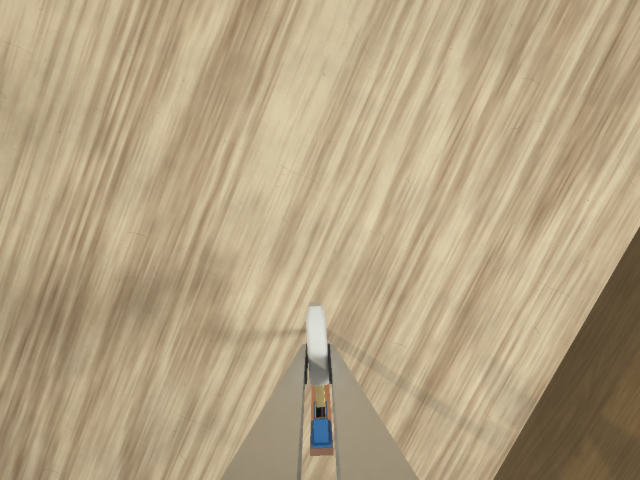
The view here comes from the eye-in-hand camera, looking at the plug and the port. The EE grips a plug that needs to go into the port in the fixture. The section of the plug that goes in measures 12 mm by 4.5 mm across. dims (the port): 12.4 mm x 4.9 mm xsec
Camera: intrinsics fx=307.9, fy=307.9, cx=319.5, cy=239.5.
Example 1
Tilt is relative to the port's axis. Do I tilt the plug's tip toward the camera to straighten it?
No.

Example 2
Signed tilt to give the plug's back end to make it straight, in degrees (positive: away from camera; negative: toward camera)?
-9°

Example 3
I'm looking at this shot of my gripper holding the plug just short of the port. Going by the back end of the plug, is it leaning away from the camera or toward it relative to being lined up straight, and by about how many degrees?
Away from the camera, 9°

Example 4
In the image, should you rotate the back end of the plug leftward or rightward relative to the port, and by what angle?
Rightward, 2°

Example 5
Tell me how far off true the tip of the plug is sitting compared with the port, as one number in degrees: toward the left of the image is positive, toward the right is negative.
-2°

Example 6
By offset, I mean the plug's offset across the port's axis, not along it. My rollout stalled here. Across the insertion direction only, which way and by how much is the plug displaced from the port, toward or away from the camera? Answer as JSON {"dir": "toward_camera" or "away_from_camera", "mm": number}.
{"dir": "toward_camera", "mm": 4.7}
